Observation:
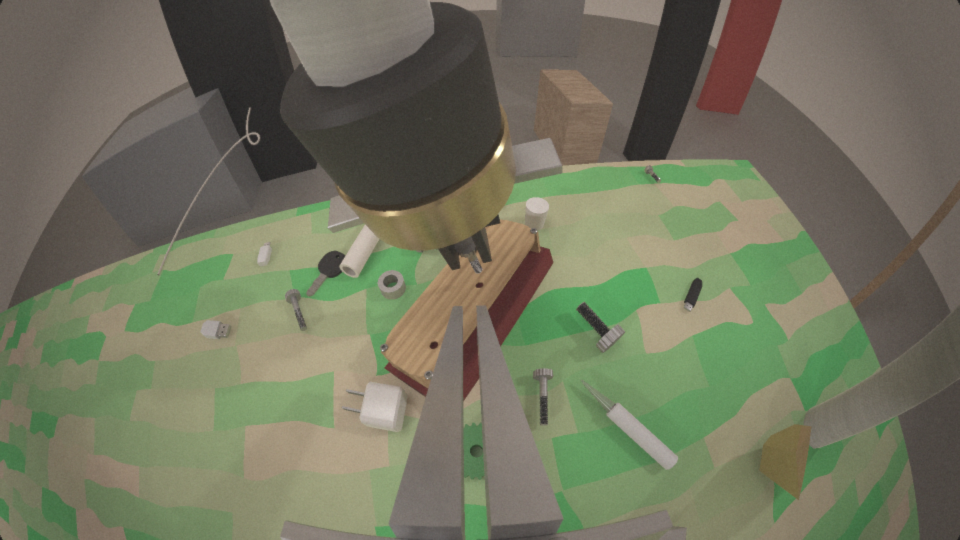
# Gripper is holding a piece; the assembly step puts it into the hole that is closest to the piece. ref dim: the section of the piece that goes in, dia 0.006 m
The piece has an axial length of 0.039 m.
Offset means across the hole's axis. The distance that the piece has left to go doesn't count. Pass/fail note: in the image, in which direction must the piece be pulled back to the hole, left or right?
Left

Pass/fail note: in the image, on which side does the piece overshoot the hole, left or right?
Right

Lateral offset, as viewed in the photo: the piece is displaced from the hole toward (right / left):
Right

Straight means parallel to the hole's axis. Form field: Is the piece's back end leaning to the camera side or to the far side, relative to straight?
The back end leans 19° to the camera side.
